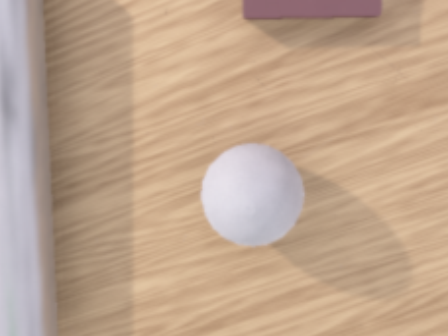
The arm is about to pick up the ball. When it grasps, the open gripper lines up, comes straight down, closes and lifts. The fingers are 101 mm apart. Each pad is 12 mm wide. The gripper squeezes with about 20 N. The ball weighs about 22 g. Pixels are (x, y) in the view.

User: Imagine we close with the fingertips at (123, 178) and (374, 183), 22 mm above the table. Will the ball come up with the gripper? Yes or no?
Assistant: Yes
